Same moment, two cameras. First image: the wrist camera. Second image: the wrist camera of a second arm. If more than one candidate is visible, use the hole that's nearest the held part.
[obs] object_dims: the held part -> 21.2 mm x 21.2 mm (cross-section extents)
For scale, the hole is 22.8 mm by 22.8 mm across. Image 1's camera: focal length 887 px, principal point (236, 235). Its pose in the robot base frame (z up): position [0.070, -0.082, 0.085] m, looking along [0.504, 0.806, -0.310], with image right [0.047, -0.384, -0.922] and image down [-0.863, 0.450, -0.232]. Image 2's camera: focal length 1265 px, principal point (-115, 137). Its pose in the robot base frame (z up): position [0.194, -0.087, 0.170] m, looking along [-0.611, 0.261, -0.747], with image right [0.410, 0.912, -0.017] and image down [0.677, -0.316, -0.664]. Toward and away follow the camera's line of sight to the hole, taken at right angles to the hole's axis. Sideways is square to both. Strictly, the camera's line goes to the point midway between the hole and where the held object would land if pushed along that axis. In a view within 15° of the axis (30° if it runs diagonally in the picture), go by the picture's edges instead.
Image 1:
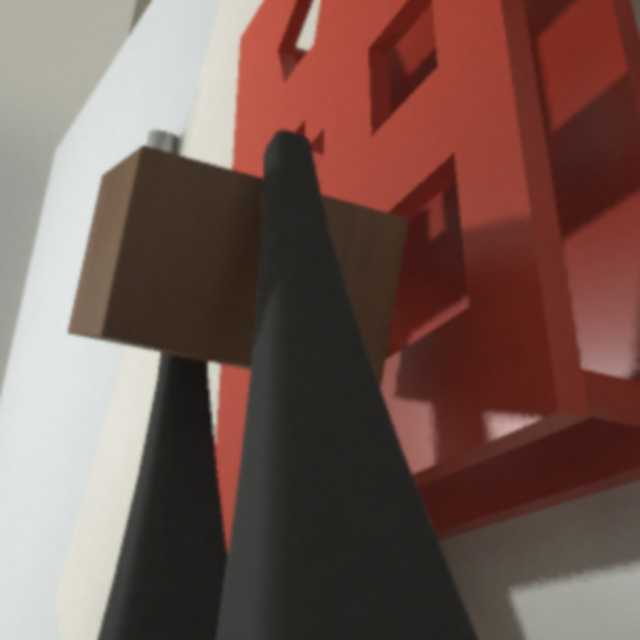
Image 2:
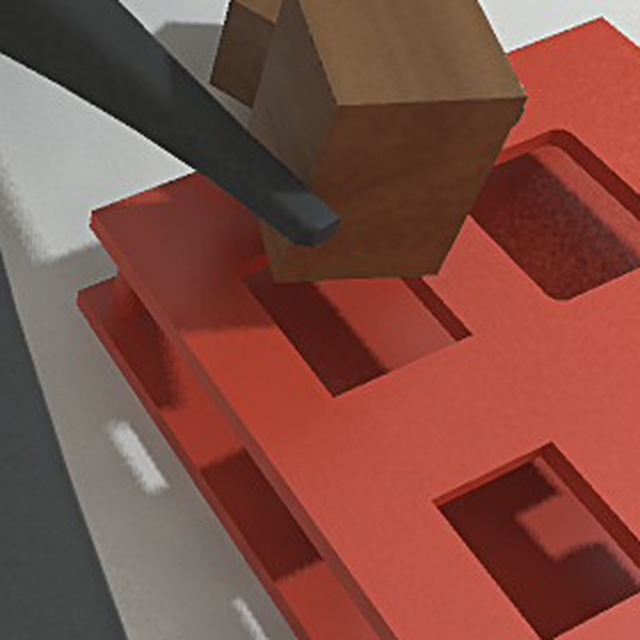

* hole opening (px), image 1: (412, 263)
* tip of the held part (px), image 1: (353, 305)
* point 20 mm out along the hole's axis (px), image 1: (280, 229)
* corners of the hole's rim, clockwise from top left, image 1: (368, 229), (454, 151), (468, 306), (372, 368)
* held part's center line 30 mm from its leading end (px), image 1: (133, 254)
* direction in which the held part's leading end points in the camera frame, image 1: [0.92, 0.23, 0.32]
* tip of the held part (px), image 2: (333, 215)
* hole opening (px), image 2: (349, 300)
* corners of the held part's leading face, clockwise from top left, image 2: (238, 160), (388, 153), (436, 276), (274, 283)
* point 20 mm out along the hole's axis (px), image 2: (390, 209)
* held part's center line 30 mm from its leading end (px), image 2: (393, 58)
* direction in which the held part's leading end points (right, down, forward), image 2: [0.03, 0.67, 0.75]
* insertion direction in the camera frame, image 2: [0.02, 0.66, 0.75]
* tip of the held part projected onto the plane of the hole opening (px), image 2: (317, 254)
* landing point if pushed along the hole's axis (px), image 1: (412, 319)

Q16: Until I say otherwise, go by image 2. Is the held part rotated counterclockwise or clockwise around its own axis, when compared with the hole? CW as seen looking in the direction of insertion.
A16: clockwise

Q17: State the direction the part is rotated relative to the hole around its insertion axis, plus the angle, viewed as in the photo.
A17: clockwise, 22°

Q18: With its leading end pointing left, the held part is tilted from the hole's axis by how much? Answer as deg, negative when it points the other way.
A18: -1

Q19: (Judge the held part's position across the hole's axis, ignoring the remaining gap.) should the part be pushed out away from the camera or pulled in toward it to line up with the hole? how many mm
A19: pulled in toward the camera, 5 mm

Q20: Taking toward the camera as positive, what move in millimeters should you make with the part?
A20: 5 mm

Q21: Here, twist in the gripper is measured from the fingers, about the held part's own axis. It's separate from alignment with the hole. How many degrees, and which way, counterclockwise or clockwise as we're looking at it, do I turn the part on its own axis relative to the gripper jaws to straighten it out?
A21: 30 degrees counterclockwise

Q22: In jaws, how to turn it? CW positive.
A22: -30°
